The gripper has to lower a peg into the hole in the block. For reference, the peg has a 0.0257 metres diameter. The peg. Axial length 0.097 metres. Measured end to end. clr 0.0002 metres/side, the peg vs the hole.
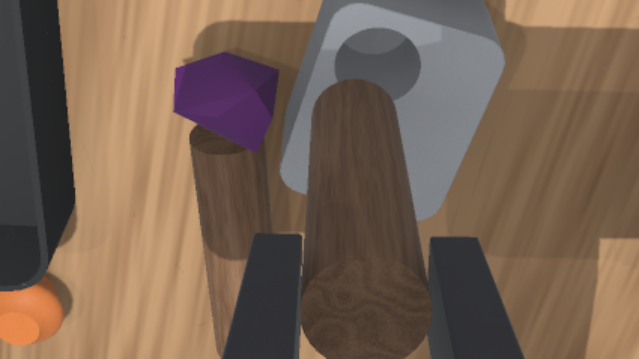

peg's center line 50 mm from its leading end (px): (359, 198)
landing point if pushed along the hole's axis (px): (353, 105)

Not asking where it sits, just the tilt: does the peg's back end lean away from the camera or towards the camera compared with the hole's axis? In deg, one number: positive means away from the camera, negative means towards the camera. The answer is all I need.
-9

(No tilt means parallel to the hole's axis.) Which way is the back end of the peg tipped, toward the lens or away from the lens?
Toward the lens
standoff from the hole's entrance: 8.1 mm
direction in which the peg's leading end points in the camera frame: [0.00, -0.30, 0.96]
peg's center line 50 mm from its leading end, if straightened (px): (357, 225)

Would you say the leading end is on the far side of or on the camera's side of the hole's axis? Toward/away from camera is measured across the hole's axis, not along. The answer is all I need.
far side
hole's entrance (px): (377, 66)
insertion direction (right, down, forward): [0.01, -0.44, 0.90]
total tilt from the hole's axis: 9°
